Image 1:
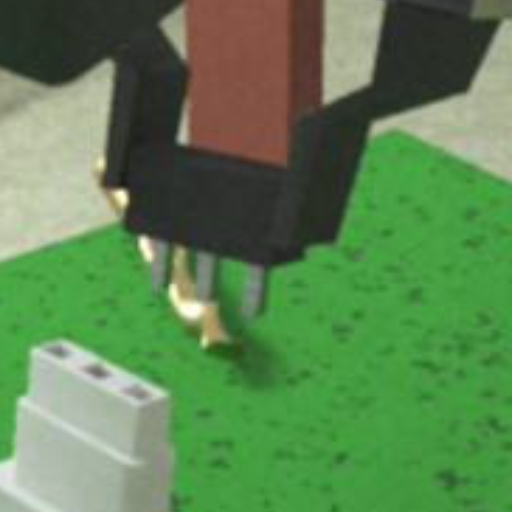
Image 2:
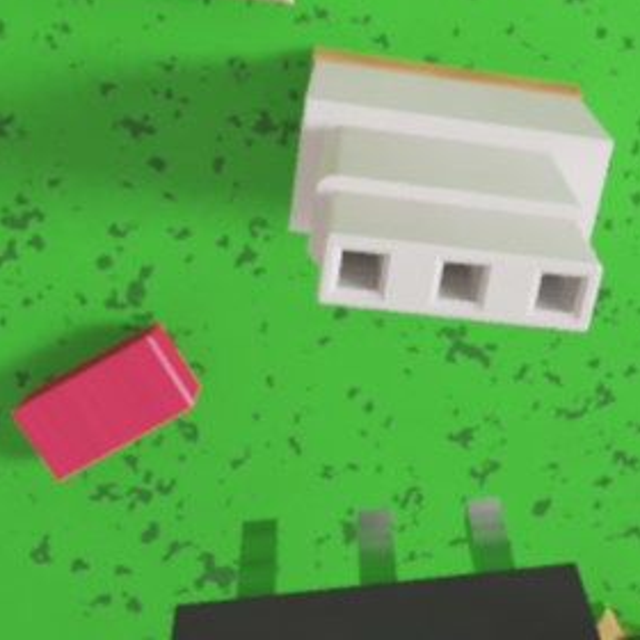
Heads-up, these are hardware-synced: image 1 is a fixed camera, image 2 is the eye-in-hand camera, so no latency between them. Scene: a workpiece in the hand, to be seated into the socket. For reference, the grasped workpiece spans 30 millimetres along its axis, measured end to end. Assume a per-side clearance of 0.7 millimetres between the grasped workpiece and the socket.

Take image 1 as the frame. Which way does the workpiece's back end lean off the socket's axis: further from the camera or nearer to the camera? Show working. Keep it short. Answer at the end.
Leading end at x=206, y=300
20 mm back along its center line: x=216, y=205
If it were straight, that would be at x=216, y=209
The difference has a component of 3.9 px further from the camera
At about 1.6 px/mm, that's 3.9 / 1.6 = 2.4 mm
Its back end leans asin(2.4 / 20) = 7° that way, so its leading end points nearer to the camera
Final answer: Further

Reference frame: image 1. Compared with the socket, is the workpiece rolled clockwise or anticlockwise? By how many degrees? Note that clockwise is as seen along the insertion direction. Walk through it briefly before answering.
Across its leading end, its midline runs from x=153, y=285 to x=261, y=315
Matched to the socket, that would run from x=159, y=284 to x=255, y=316
So it's rolled about 8° anticlockwise
Final answer: Anticlockwise, 8°

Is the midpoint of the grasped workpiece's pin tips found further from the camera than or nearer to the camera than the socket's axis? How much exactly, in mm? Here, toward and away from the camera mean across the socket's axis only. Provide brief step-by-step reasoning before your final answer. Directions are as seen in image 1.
Image 1: leading end at x=206, y=300, socket at x=100, y=370
Image 2: leading end at x=373, y=520, socket at x=460, y=285
Let g be the gap along the axis, d the offset away from image 1's camera, and s the offset to the right in image 1
s ≈ 20.3 mm
In image 1 it looks 16.6 mm out along the axis: 0.91 g + 0.41 d - 0.01 s = 16.6
In image 2 it looks 22.7 mm out along the axis: 0.52 g + 0.78 d + 0.34 s = 22.7
Solving: g = 13.3 mm, d = 11.4 mm
Final answer: Further, 11.4 mm
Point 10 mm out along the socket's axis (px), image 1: x=104, y=326
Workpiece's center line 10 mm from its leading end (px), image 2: x=380, y=611
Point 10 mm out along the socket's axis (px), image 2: x=470, y=335
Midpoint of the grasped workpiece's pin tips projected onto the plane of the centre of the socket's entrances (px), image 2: x=373, y=433
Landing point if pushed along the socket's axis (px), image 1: x=199, y=359
